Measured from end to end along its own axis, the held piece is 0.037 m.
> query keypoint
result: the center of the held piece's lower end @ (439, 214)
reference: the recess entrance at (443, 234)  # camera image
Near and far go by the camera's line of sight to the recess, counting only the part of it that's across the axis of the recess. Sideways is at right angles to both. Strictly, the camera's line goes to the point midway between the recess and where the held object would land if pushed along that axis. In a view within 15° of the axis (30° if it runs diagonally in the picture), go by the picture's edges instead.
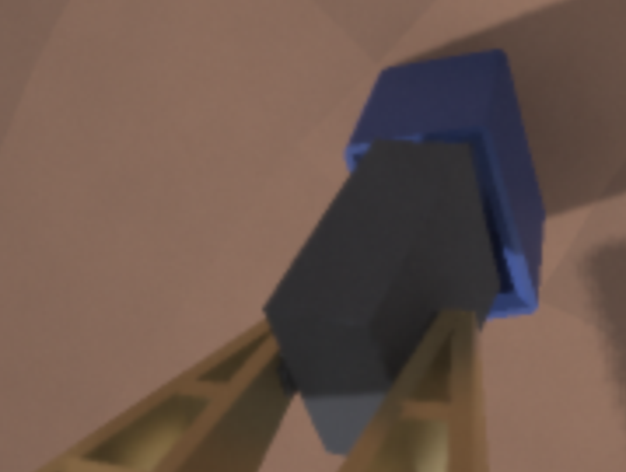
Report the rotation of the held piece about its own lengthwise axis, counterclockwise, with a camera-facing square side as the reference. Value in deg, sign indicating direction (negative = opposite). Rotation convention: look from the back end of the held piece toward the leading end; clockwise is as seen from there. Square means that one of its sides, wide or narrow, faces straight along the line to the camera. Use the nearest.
33
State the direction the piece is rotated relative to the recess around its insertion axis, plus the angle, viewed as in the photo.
clockwise, 5°
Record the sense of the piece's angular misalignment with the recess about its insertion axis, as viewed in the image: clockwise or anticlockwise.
clockwise
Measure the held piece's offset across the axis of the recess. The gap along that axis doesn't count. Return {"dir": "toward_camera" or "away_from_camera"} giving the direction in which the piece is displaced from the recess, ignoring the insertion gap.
{"dir": "toward_camera"}
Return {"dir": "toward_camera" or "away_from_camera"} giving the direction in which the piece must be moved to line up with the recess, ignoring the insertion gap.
{"dir": "away_from_camera"}
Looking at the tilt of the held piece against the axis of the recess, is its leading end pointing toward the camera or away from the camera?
toward
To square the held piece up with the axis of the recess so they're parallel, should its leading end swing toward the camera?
no
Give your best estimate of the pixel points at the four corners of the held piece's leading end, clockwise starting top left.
(375, 137), (469, 142), (501, 284), (414, 276)
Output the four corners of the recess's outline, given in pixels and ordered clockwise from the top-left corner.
(367, 163), (471, 147), (515, 299), (418, 312)
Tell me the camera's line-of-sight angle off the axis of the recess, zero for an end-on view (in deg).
35°
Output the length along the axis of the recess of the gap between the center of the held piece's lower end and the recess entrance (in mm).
4.9 mm
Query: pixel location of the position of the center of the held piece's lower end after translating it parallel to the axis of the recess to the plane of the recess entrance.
(443, 196)
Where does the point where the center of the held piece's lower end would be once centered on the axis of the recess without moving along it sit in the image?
(439, 251)
